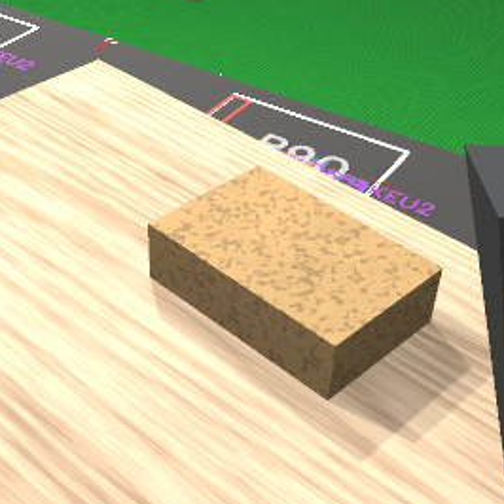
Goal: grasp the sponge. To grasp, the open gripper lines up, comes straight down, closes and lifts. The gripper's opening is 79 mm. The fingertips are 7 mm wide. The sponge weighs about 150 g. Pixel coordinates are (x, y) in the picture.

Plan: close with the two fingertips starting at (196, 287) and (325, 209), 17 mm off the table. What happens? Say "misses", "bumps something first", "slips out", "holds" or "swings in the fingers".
holds
